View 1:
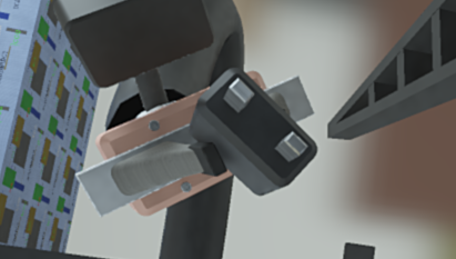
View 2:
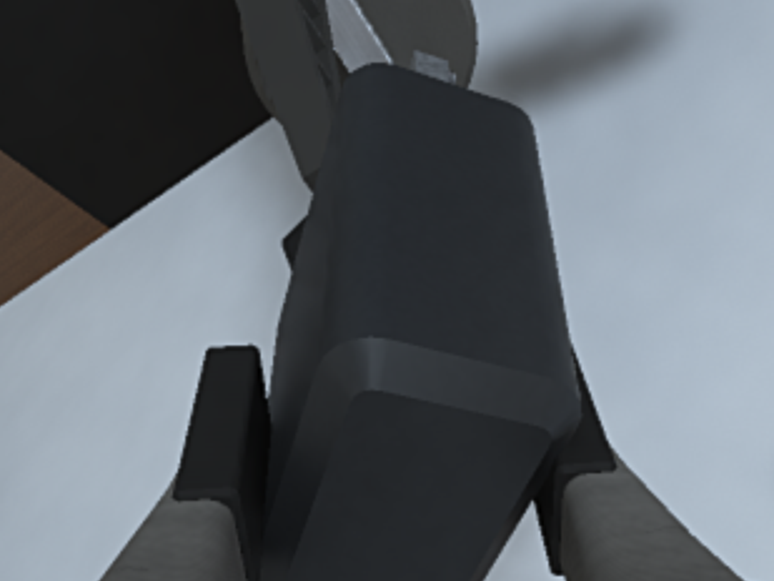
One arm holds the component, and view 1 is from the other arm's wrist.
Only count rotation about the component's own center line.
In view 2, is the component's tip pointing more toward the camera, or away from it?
Away

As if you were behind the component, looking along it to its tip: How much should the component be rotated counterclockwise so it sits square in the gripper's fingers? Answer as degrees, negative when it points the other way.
19

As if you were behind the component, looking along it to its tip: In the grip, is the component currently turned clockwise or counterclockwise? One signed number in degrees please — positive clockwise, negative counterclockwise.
19

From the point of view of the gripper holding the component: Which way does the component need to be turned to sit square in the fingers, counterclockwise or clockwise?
Counterclockwise
